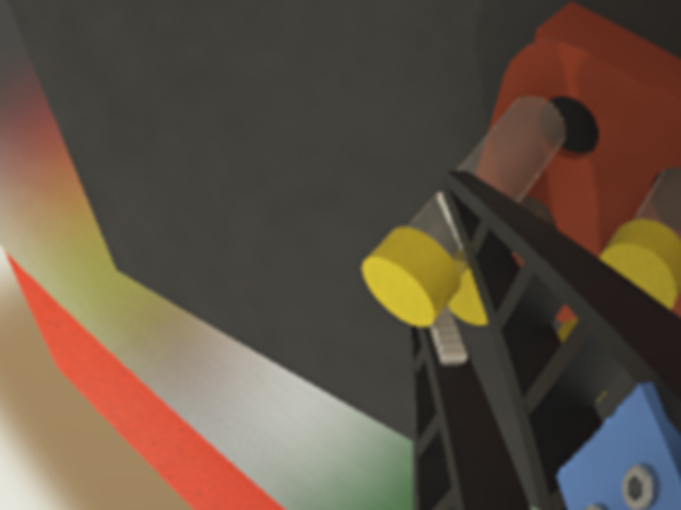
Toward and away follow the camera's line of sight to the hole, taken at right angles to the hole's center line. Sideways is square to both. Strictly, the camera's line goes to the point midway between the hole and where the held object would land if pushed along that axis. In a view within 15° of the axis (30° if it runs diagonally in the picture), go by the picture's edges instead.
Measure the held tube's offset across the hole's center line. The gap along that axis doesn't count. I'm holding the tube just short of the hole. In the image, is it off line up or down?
up

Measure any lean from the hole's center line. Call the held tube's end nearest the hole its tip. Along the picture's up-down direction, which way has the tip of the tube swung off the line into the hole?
Upward

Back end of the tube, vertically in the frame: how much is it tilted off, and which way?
5°, down

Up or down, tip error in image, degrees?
Up 5°

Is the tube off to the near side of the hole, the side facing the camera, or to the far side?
far

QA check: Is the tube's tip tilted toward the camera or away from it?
The tip is tilted 10° toward the camera.
